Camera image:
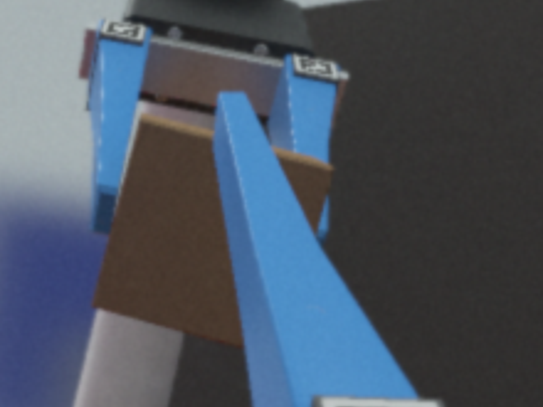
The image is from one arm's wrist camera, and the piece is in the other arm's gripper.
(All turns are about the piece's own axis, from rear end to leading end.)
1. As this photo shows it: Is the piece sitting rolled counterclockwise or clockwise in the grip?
Clockwise
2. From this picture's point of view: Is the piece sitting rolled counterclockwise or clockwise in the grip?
Clockwise
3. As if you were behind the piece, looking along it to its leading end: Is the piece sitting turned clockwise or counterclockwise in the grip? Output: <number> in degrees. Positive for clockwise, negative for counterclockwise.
-3
